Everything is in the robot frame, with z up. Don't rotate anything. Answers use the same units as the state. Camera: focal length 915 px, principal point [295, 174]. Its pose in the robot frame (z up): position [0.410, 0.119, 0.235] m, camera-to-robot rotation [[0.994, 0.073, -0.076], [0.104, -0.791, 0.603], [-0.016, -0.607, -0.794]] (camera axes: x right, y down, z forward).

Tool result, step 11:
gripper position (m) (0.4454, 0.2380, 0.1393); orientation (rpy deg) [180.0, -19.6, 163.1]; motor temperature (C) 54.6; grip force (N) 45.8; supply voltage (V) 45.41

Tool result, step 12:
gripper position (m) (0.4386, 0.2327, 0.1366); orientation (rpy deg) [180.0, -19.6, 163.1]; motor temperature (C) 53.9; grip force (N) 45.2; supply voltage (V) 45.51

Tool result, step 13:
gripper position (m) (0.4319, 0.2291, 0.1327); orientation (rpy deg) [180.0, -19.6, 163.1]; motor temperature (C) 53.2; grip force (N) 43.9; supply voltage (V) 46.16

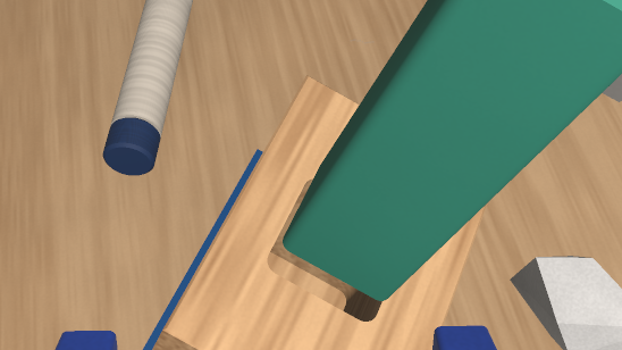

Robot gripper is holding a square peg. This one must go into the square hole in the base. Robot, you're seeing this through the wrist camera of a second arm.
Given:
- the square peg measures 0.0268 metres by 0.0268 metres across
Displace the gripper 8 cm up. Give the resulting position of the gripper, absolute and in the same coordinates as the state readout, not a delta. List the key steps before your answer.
Now at (0.4319, 0.2291, 0.1327)
Move by (0.0000, 0.0000, 0.0800)
x: 0.4319 + 0.0000 = 0.4319
y: 0.2291 + 0.0000 = 0.2291
z: 0.1327 + 0.0800 = 0.2127
So: (0.4319, 0.2291, 0.2127)
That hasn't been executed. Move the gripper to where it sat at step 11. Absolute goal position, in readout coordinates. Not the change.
(0.4454, 0.2380, 0.1393)
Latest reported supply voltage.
46.16 V
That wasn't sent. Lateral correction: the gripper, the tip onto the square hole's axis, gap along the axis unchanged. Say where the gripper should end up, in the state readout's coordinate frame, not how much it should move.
(0.4319, 0.2285, 0.1326)
